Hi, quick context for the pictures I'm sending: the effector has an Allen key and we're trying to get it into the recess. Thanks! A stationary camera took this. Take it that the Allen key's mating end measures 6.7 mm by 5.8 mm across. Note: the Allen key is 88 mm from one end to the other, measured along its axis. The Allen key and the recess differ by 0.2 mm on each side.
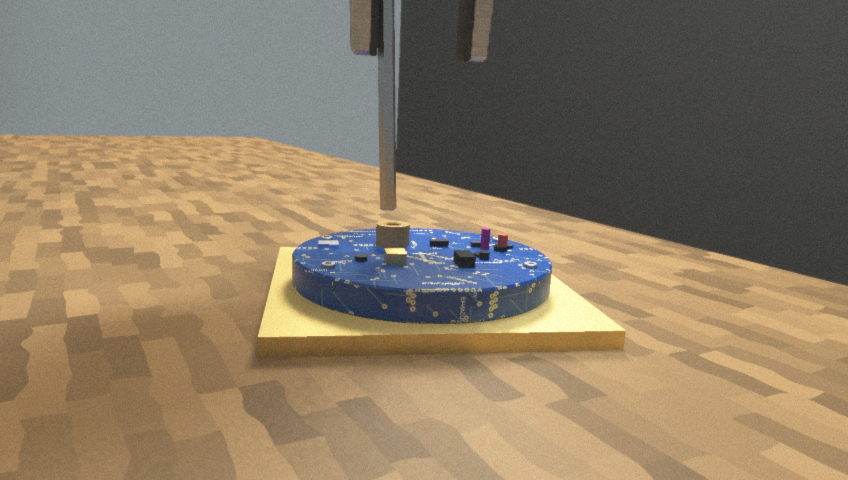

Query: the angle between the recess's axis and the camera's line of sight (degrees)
79

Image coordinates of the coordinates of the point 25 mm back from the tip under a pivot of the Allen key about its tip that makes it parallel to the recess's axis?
(390, 145)

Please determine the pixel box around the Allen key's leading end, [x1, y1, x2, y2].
[381, 208, 394, 210]

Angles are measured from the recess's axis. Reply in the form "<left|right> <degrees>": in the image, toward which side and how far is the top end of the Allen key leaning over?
left 2

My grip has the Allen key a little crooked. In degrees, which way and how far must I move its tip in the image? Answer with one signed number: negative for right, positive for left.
2°

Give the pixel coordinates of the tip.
(388, 209)

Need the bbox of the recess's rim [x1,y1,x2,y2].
[385, 222, 401, 225]

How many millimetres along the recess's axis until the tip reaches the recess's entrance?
8 mm

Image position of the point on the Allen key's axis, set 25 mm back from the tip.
(387, 145)

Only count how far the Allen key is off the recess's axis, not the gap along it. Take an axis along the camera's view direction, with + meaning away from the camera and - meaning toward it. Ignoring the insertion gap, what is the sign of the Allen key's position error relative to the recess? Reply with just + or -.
-

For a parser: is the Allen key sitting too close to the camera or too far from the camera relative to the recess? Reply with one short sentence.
It is too close to the camera.

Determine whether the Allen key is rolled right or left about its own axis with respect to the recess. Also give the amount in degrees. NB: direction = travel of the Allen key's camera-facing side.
Can't tell exactly from this view: somewhere between 15 deg left and 13 deg right. A closer look or another angle would help.

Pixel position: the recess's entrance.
(393, 223)

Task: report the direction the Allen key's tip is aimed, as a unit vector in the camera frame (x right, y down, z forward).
[0.00, 0.98, 0.21]

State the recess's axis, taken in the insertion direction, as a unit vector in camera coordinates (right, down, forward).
[-0.04, 0.98, 0.22]

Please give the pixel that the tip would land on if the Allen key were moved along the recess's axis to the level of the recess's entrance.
(387, 229)
